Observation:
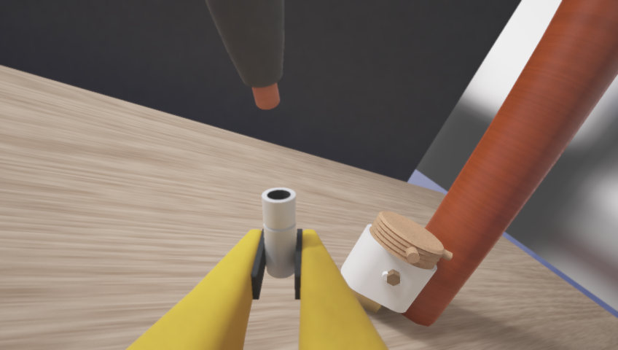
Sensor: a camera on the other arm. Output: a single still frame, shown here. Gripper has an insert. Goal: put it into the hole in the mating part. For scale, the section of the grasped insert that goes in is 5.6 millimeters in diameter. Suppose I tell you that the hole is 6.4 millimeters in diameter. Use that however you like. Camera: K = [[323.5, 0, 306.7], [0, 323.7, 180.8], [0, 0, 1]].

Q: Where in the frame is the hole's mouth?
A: [278, 194]

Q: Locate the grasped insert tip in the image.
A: [268, 102]

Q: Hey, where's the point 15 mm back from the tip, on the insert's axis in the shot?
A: [254, 40]

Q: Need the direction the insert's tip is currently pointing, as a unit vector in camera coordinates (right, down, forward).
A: [0.08, 0.63, 0.77]

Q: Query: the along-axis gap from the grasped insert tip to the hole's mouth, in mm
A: 25.0

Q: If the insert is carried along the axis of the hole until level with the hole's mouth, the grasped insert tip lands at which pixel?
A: [272, 197]

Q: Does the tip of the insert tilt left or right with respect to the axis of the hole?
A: right

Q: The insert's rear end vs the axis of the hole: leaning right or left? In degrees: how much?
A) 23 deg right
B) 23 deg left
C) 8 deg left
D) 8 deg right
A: C

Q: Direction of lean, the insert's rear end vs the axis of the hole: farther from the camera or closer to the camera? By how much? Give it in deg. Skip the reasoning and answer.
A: 27 deg closer

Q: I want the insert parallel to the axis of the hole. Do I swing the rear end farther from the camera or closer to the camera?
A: farther

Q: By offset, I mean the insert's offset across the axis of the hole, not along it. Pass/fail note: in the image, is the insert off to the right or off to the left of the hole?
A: Off to the left

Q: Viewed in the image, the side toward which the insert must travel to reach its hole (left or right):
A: Right
